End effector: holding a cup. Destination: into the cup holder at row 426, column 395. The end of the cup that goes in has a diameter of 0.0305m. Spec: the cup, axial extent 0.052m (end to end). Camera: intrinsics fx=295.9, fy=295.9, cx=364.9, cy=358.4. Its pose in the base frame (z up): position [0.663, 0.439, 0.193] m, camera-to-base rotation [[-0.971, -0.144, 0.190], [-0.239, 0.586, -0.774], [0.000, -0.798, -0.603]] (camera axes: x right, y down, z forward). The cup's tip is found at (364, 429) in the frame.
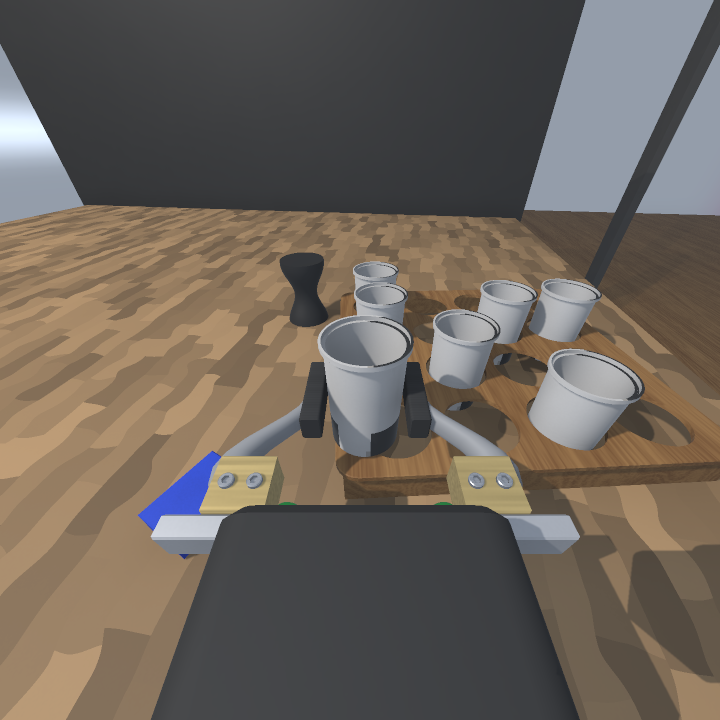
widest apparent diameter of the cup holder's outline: 74 px
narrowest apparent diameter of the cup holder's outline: 57 px
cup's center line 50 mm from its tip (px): (365, 342)
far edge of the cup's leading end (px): (367, 406)
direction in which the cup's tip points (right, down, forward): [-0.01, 0.80, 0.60]
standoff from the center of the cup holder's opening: 2.0 mm
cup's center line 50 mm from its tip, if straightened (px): (364, 342)
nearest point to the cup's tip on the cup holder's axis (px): (395, 424)

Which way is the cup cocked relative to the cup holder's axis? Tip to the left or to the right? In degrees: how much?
0°

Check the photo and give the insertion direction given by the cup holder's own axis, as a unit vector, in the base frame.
[0.00, 0.00, -1.00]

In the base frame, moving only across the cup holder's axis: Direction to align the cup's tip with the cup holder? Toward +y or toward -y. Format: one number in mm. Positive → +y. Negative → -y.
-6.6

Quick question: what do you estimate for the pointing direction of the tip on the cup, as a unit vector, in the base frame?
[0.01, 0.00, -1.00]

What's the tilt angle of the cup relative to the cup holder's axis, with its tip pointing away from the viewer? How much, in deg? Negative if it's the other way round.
0

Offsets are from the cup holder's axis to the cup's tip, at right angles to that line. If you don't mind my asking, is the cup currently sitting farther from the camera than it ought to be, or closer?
closer

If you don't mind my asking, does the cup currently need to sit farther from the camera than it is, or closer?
farther

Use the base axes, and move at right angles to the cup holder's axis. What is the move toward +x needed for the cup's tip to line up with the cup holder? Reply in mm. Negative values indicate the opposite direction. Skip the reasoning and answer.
-13.6
